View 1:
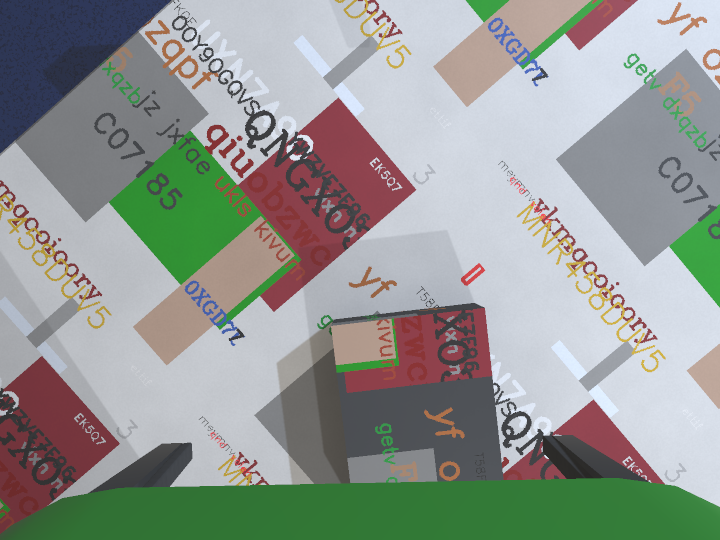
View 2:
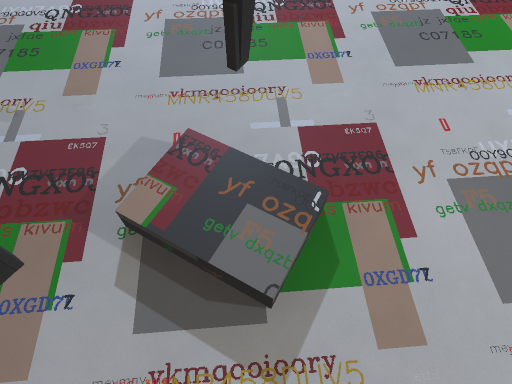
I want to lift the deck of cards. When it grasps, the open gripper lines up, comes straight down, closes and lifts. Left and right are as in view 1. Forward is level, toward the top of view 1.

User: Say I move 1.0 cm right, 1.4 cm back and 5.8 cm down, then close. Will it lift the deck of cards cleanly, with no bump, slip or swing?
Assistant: Yes.

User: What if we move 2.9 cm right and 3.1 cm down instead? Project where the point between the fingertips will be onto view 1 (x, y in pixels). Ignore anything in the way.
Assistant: (450, 408)

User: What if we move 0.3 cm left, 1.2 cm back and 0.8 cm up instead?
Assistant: (354, 504)

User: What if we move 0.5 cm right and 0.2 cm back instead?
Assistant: (384, 454)

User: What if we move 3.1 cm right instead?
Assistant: (482, 447)

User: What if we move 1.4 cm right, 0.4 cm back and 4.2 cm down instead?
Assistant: (404, 408)

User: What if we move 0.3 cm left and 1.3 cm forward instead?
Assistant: (357, 400)

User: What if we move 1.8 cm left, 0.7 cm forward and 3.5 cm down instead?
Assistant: (313, 383)
